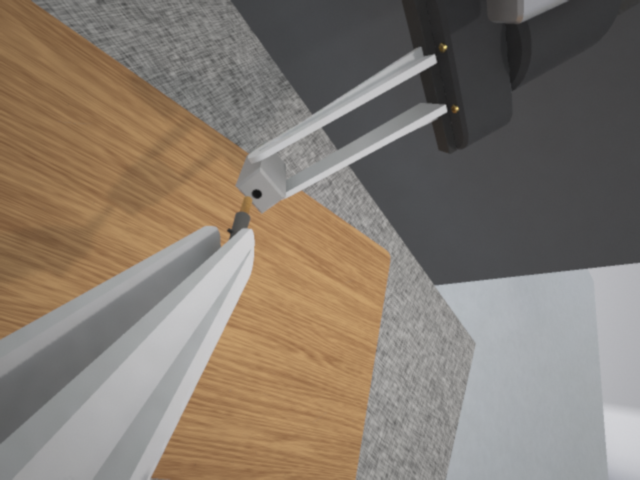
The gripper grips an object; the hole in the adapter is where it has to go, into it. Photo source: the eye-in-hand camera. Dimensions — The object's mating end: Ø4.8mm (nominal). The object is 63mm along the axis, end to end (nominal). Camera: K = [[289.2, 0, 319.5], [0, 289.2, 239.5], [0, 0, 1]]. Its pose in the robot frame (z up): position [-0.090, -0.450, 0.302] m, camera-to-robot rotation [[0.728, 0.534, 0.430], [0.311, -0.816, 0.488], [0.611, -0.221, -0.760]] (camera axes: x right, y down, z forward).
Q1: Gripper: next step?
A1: Tilt the object's back end 17° towards the camera, pivoting on its tip. Shift the object 3.9 mm right and 2.4 mm towards the camera. Then guide it straight in.
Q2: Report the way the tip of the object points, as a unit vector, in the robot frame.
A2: [-0.09, 0.94, -0.32]
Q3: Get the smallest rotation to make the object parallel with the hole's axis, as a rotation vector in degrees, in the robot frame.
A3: [-16, -3, -4]
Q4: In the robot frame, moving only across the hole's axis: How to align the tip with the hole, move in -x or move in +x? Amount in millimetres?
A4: 2.6 mm +x
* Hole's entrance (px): (256, 194)
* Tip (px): (248, 199)
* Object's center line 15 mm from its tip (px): (242, 218)
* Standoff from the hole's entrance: 4.3 mm
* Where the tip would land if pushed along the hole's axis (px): (249, 196)
